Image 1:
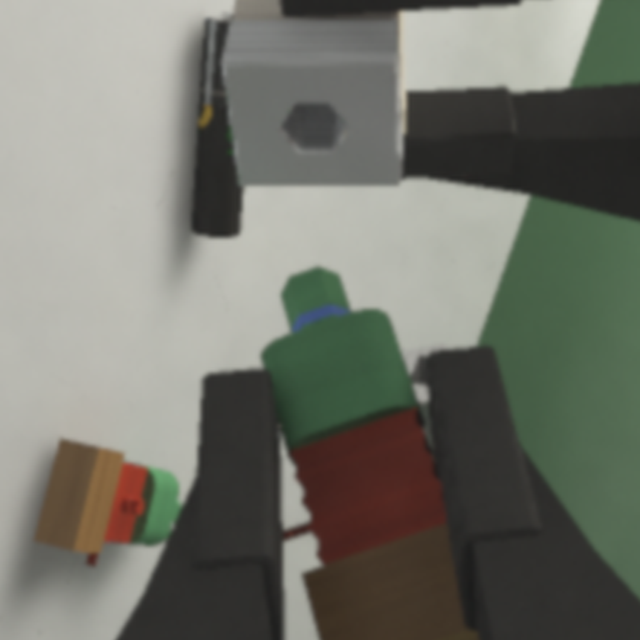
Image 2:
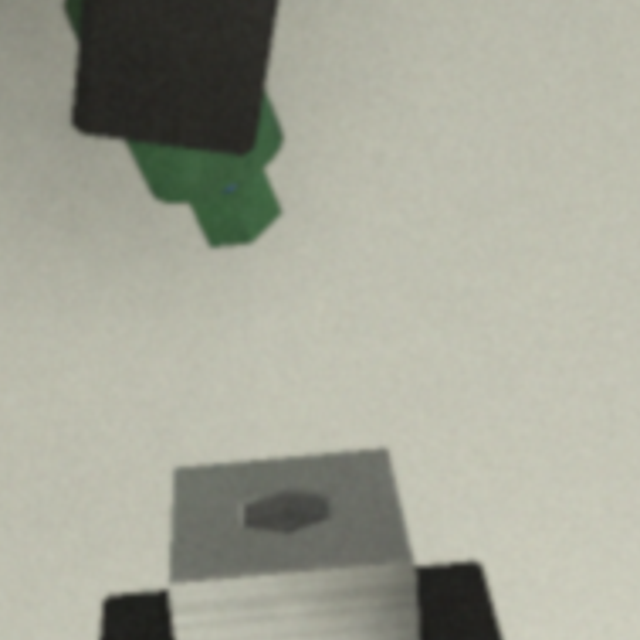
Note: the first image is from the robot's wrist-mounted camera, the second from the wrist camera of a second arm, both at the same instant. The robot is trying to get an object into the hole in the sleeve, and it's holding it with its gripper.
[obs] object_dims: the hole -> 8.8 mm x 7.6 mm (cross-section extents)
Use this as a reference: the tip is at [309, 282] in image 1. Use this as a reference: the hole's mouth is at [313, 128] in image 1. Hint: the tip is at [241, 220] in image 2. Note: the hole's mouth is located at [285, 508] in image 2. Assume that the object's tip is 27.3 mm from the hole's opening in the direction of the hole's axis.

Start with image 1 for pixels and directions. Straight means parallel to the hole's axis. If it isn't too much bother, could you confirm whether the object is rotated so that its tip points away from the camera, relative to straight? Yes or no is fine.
No
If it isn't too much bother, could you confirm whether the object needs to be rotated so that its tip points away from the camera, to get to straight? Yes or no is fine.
Yes
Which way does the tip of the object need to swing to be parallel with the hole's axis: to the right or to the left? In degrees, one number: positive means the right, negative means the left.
21
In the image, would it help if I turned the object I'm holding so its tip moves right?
Yes
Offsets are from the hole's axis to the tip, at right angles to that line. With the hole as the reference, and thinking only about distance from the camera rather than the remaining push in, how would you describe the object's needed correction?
Closer to the camera
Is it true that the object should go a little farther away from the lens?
No
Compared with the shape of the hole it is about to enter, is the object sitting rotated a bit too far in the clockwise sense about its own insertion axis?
No
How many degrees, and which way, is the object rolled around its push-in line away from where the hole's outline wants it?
10° counterclockwise.
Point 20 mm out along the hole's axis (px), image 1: [300, 232]
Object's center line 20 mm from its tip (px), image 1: [354, 432]
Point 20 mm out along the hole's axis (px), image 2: [266, 297]
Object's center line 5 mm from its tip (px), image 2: [219, 171]
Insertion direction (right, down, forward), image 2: [0.08, 0.88, 0.46]
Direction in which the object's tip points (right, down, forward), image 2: [0.33, 0.64, 0.70]
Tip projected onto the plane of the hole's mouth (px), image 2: [270, 518]
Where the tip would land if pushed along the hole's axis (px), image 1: [326, 137]
